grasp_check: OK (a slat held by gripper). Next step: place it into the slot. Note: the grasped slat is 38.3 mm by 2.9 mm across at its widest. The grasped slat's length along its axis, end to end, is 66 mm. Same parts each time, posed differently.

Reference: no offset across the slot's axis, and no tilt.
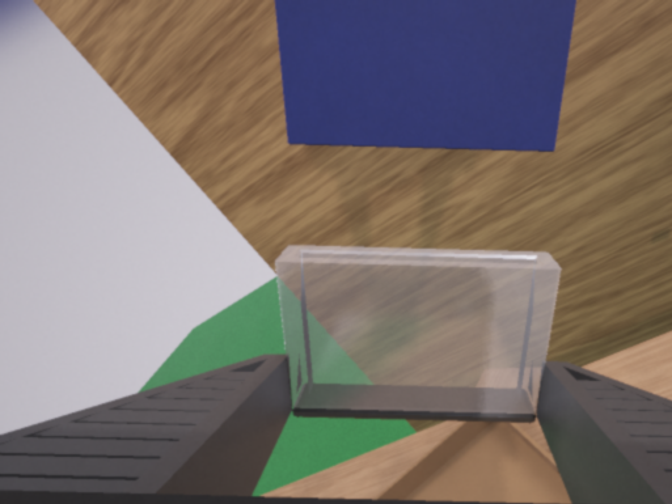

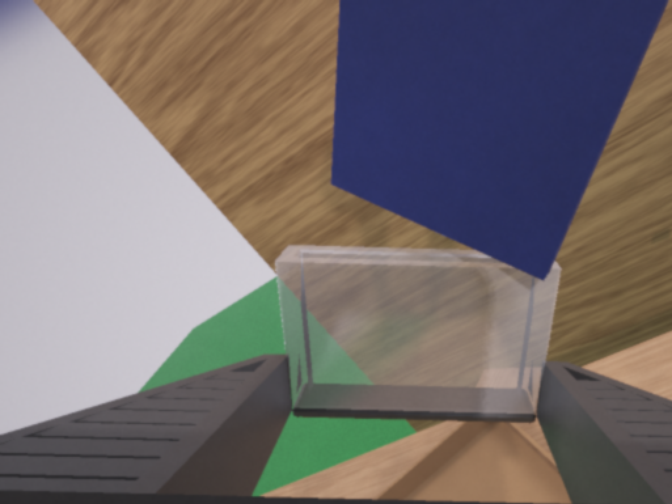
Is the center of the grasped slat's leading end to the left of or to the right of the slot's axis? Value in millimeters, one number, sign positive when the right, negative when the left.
2.1

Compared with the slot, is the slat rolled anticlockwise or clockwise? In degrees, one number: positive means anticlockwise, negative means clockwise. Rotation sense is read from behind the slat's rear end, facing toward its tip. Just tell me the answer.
-29

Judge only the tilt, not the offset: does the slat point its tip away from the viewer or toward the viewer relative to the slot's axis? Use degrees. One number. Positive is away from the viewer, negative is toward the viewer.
15

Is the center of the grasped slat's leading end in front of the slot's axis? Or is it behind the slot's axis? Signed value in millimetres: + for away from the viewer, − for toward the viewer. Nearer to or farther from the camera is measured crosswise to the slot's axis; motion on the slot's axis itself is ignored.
-0.3

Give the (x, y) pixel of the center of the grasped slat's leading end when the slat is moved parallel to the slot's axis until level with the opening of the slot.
[431, 257]

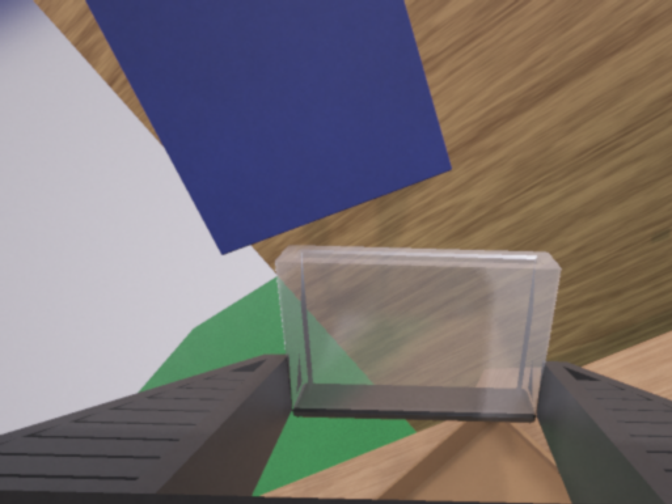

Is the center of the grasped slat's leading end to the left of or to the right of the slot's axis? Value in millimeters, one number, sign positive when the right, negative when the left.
-12.7

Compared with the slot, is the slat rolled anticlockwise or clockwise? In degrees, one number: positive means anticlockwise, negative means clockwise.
12

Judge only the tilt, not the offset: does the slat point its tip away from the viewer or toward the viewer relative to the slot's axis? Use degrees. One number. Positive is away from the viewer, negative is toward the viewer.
-2

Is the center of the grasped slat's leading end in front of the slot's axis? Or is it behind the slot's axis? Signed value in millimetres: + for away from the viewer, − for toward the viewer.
2.7

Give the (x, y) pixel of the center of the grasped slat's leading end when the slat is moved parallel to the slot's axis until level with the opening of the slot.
[340, 251]

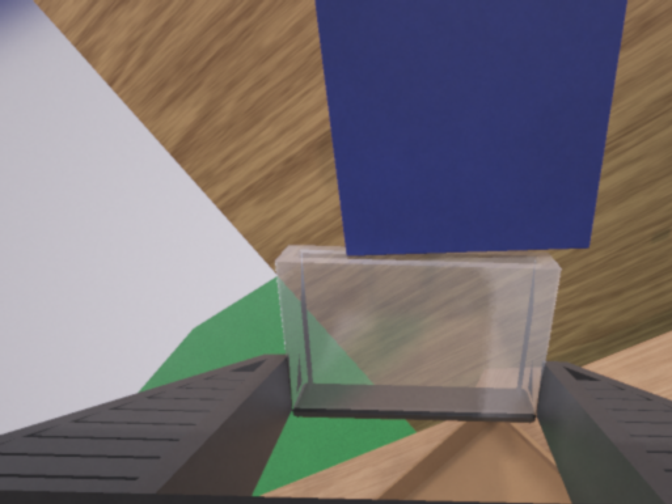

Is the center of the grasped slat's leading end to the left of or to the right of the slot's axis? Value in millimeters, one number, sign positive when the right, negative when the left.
7.7

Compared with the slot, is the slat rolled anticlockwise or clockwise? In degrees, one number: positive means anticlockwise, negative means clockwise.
0

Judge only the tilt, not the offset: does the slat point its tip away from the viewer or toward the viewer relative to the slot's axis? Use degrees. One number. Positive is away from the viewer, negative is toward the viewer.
4

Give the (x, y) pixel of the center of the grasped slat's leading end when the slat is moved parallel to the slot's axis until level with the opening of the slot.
[465, 258]

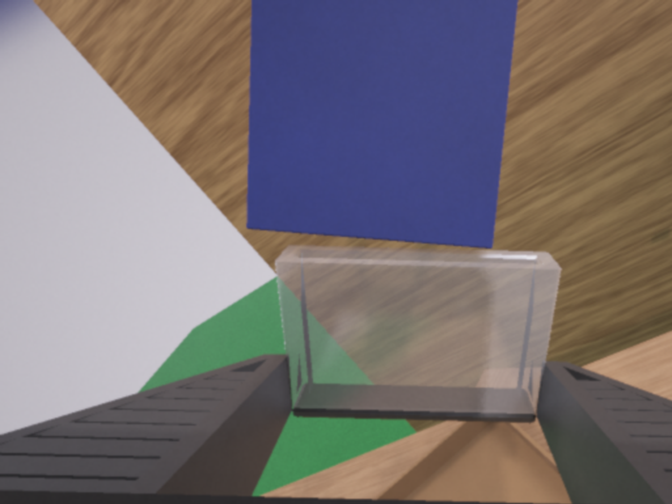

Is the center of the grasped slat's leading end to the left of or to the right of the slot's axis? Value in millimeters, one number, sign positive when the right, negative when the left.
-7.5

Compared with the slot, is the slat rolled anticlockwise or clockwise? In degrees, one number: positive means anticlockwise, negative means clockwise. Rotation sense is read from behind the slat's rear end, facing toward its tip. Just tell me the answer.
3

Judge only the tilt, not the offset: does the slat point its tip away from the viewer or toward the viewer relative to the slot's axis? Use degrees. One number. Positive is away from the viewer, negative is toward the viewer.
-17

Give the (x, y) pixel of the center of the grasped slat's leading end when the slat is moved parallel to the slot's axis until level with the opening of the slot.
[372, 255]

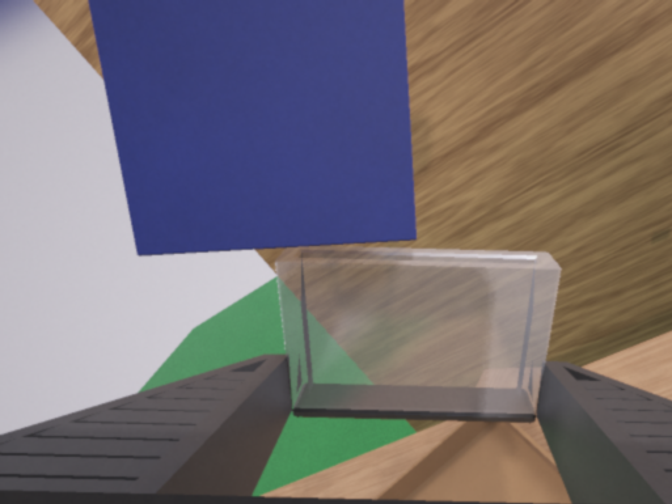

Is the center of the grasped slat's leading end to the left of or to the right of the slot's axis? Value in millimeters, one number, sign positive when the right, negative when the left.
-20.5

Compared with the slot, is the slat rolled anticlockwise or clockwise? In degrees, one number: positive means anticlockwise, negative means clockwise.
4

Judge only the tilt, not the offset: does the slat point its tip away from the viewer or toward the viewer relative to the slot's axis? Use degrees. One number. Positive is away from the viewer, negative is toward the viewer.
-13

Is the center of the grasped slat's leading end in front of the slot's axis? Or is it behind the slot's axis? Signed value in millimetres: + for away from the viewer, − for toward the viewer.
-5.5

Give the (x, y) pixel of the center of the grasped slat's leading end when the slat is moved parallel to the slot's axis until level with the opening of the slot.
[284, 271]
